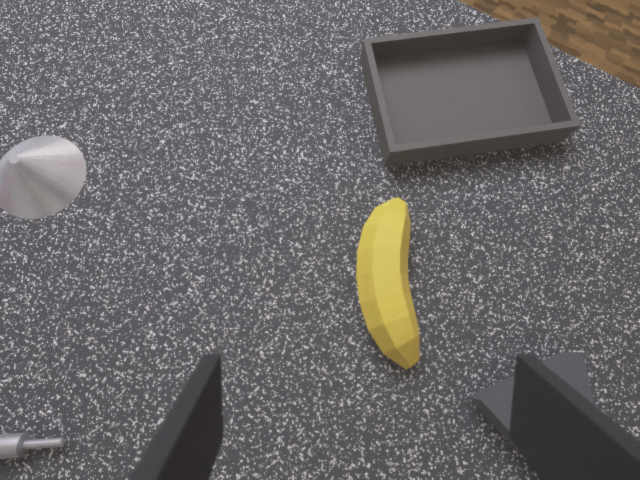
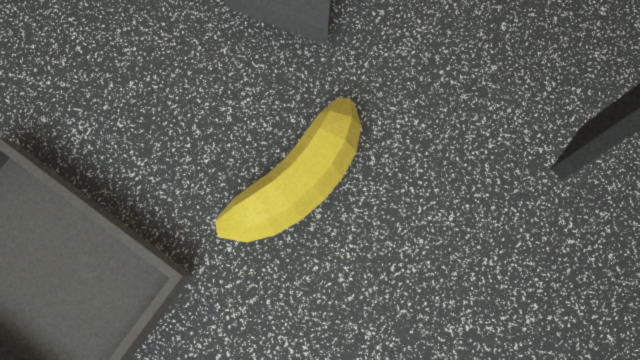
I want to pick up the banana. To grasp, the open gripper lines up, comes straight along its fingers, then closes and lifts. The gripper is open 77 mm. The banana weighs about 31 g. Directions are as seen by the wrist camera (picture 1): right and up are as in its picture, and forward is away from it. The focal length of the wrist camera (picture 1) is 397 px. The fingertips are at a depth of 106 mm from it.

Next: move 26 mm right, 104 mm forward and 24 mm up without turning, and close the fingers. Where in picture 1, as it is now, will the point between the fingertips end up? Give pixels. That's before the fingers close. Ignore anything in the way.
(394, 273)

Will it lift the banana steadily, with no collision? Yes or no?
Yes
